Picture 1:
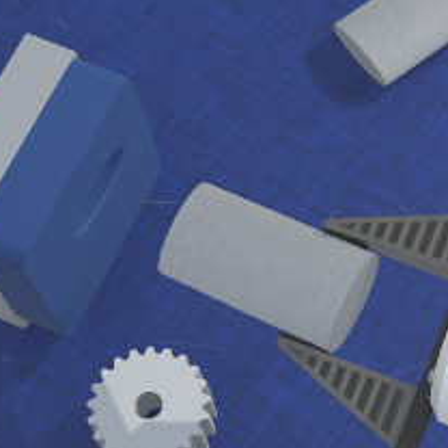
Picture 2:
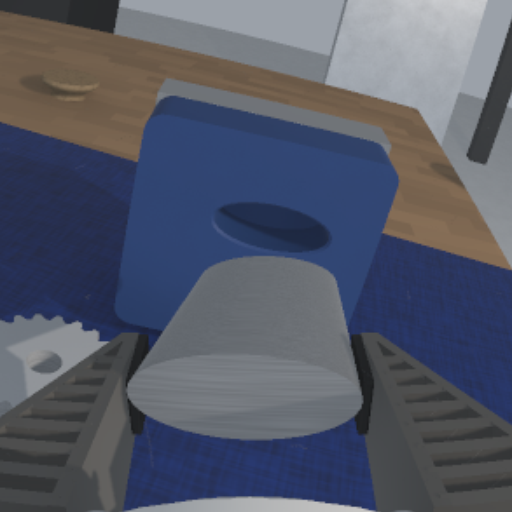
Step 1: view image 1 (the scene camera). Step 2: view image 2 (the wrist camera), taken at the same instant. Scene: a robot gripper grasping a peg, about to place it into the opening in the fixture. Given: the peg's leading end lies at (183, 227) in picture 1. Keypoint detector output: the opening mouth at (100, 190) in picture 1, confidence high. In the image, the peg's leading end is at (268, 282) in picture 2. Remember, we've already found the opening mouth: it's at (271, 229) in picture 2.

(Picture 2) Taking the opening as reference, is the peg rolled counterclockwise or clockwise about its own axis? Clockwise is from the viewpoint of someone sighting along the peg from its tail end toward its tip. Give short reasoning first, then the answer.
Across its tip, its midline runs from (202, 280) to (334, 284)
Matched to the opening, that would run from (203, 265) to (332, 298)
So it's rolled about 13° counterclockwise
Final answer: counterclockwise
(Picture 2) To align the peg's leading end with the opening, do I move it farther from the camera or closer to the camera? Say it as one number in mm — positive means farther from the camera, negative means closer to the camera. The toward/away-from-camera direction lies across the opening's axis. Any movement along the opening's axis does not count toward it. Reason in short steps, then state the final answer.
Picture 2: tip at (268, 282), opening at (271, 229)
Picture 1: tip at (183, 227), opening at (100, 190)
Let g be the gap along the axis, d the offset away from picture 2's camera, and s the offset to the right in picture 2
s ≈ -1.7 mm
In picture 2 it looks 16.0 mm out along the axis: 0.45 g + 0.89 d + 0.01 s = 16.0
In picture 1 it looks 36.7 mm out along the axis: 0.94 g + 0.35 d + 0.02 s = 36.7
Solving: g = 39.9 mm, d = -2.2 mm
Final answer: 2.2
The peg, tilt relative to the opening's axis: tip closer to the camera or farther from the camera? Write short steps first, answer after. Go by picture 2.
If it were straight, the peg would be seen about 31° from end-on
It's seen about 14° from end-on
Its tail end leans 31 - 14 = 17° closer to the camera, so its tip points farther from the camera
Final answer: farther
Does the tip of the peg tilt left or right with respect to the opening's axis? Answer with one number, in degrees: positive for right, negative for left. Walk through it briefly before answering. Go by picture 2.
Tip at (268, 282)
50 mm back along its center line: (257, 333)
If it were straight, that would be at (269, 390)
The difference has a component of 10.9 px left
At about 4.32 px/mm, that's 10.9 / 4.32 = 2.5 mm
Its tail end leans asin(2.5 / 50) = 3° that way, so its tip points right
Final answer: 3
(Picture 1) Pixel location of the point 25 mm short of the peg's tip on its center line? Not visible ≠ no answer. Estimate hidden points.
(230, 248)
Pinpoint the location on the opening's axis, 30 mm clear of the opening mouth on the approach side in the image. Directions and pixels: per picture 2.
(273, 271)
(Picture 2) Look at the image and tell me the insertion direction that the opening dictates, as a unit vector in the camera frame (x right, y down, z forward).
[0.02, -0.39, 0.92]
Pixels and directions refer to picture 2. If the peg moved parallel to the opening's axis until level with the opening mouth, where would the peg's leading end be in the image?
(267, 224)
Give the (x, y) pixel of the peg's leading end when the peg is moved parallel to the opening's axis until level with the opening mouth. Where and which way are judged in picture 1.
(96, 192)
